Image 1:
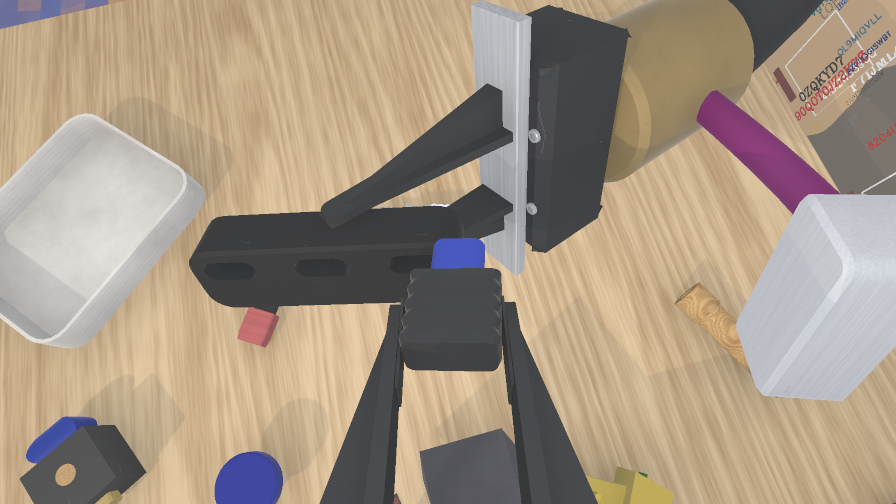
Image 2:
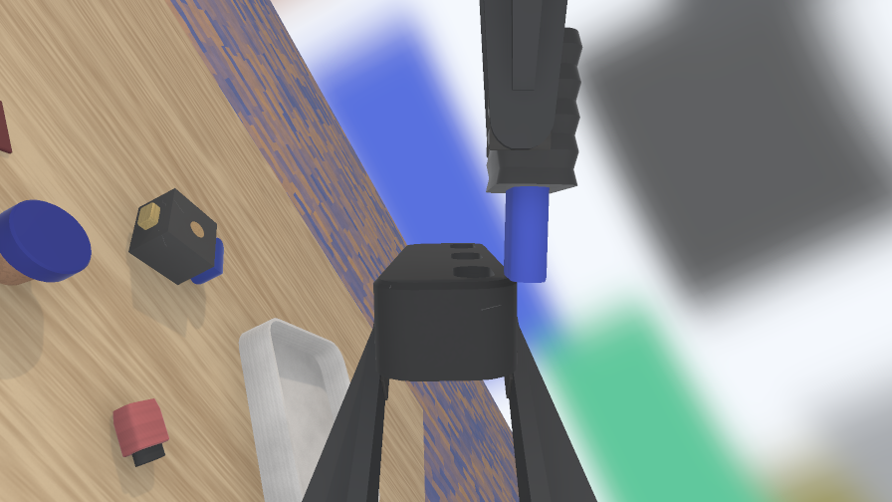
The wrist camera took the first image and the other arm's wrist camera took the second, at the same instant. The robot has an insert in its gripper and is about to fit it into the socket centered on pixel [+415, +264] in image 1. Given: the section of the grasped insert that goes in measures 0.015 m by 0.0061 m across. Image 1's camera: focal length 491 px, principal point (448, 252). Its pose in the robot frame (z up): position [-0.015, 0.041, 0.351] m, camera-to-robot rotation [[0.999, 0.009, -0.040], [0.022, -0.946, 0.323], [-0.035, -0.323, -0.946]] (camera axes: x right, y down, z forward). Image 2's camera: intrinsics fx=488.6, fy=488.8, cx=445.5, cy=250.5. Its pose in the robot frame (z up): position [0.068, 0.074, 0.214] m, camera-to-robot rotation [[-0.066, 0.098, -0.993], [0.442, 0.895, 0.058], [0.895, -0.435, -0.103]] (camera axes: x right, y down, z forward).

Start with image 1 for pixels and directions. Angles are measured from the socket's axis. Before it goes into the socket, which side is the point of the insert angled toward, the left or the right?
It's angled toward the right.

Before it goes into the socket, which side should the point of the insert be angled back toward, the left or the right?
It should be angled back toward the left.

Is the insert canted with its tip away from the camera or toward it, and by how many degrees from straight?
Tip away from the camera, 2°

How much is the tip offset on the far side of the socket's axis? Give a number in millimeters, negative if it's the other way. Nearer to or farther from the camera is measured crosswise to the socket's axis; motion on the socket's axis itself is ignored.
-10.3

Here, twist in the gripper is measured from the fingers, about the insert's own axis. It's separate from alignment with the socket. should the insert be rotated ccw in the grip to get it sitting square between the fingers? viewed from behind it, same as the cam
no

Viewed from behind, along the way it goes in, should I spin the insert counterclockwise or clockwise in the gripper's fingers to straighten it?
clockwise

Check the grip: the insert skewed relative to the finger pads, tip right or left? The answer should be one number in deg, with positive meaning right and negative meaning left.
+5
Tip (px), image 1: (459, 245)
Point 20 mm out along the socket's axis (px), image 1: (410, 316)
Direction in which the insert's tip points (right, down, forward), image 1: [0.08, -0.69, 0.72]
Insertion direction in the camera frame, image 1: [0.03, -0.72, 0.70]
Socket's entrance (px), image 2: (472, 271)
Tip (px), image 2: (523, 277)
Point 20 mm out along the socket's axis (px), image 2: (471, 172)
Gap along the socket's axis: 0.7 mm
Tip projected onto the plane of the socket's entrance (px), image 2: (523, 281)
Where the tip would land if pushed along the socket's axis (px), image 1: (459, 243)

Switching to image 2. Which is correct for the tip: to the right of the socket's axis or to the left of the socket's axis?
Right
